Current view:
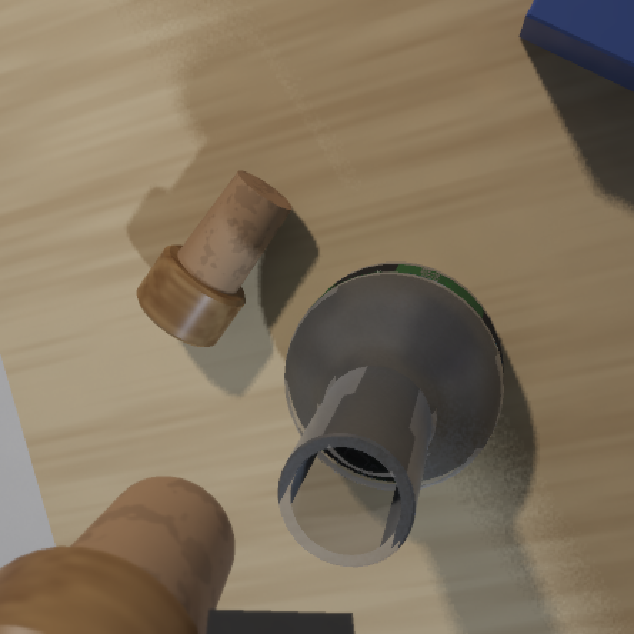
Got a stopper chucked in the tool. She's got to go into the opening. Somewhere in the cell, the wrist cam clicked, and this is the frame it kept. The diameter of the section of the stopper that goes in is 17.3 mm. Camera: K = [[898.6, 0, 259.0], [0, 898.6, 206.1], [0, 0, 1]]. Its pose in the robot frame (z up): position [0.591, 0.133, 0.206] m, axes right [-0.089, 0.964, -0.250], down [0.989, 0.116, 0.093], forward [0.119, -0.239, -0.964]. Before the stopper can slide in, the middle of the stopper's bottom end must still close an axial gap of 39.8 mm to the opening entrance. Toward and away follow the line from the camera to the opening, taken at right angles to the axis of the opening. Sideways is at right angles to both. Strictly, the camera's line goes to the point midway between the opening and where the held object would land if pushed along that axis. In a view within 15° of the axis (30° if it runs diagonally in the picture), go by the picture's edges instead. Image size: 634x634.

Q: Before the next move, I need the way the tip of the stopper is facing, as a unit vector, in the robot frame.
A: [0.00, -0.05, -1.00]
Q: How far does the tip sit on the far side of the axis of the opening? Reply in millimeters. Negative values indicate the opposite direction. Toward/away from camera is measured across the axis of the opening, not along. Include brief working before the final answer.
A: Tip at (169, 540), opening at (344, 501)
Gap along the axis ≈ 39.8 mm
Pushed straight in, it lands at (255, 429)
Its miss has a component of 15.1 px toward the camera
Scale that way ≈ 5.86 px/mm
Offset = 15.1 / 5.86 = 2.6 mm
Final answer: -2.6
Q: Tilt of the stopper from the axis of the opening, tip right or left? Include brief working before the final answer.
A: Tip at (169, 540)
10 mm back along its center line: (142, 583)
If it were straight, that would be at (137, 583)
The difference has a component of 4.5 px right
At about 9.35 px/mm, that's 4.5 / 9.35 = 0.5 mm
Its back end leans asin(0.5 / 10) = 3° that way, so its tip points left
Final answer: Left
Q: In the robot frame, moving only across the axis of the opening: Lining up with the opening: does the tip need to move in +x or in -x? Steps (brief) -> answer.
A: Move right ≈ 17.8 mm, along [0.38, 0.93, 0.00]
Move away from the camera ≈ 2.6 mm, along [0.93, -0.38, 0.00]
x: 17.8 × 0.38 + 2.6 × 0.93 = 9.2 mm
Final answer: +x
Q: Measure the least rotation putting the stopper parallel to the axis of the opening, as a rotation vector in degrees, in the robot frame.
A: [3, 0, 0]
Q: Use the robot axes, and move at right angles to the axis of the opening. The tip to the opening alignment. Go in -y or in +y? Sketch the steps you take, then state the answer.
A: Move right ≈ 17.8 mm, along [0.38, 0.93, 0.00]
Move away from the camera ≈ 2.6 mm, along [0.93, -0.38, 0.00]
y: 17.8 × 0.93 + 2.6 × -0.38 = 15.6 mm
Final answer: +y
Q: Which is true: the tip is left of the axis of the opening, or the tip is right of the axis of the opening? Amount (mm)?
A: Left, 17.8 mm
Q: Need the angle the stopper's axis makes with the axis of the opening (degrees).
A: 3°
